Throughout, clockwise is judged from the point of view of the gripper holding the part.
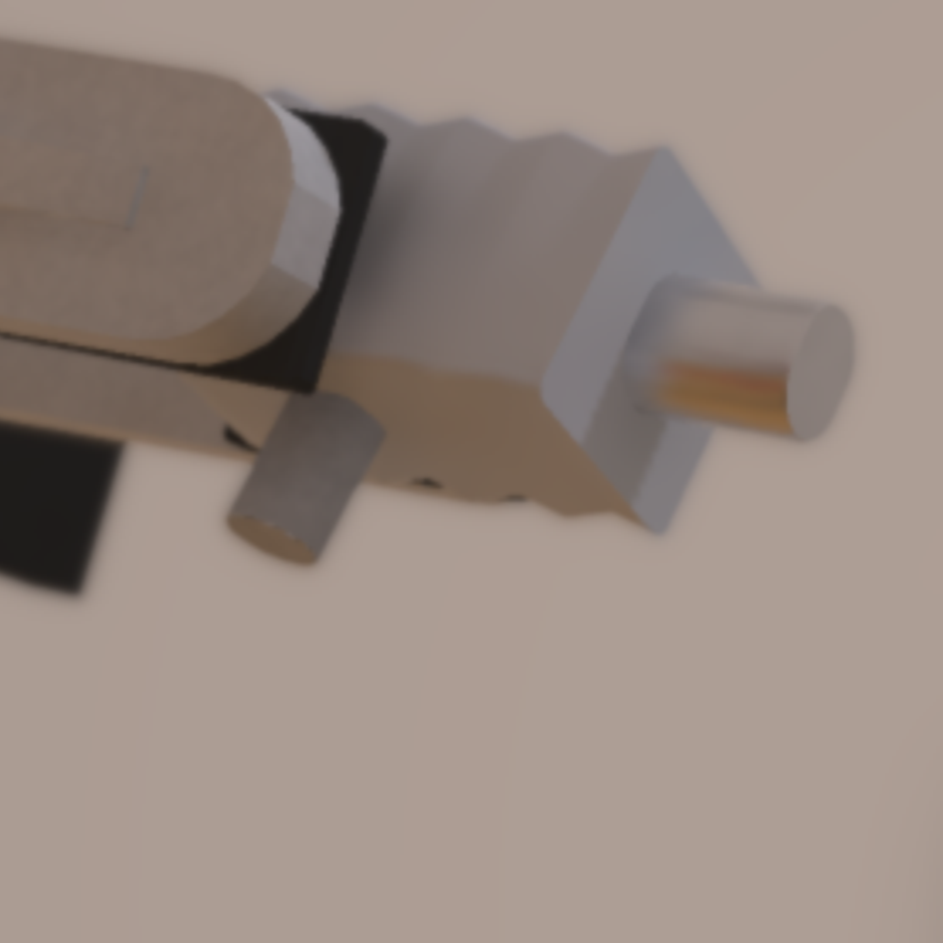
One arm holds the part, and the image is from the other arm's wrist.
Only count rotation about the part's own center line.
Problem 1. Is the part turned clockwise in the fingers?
no
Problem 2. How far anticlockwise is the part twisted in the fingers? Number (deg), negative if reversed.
+16
